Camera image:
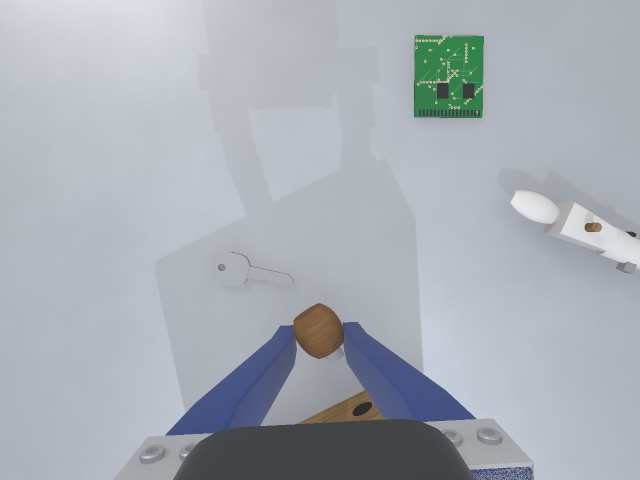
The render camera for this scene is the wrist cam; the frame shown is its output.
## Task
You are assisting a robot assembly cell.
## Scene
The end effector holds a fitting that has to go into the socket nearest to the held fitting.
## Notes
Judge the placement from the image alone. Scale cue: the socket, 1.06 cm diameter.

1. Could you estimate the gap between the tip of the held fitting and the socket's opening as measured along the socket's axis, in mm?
29
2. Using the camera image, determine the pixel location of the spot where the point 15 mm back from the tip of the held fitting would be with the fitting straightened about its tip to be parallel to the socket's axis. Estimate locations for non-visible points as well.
(322, 331)
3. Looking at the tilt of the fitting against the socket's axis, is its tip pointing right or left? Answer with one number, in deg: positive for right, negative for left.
6
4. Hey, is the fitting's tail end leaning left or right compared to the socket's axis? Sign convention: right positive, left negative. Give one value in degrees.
-6
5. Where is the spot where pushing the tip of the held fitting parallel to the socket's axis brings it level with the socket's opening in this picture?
(362, 410)
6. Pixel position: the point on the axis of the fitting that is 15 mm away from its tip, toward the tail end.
(320, 332)
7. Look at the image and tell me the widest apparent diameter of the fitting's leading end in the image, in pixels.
18
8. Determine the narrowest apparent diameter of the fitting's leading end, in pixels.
6
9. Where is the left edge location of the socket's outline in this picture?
(352, 414)
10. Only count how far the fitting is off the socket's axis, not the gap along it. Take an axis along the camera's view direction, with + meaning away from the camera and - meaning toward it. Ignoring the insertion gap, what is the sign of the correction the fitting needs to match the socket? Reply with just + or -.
+
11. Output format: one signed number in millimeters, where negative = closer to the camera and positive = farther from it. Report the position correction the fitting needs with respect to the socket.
2
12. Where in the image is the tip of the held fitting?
(336, 358)
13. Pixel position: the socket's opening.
(362, 408)
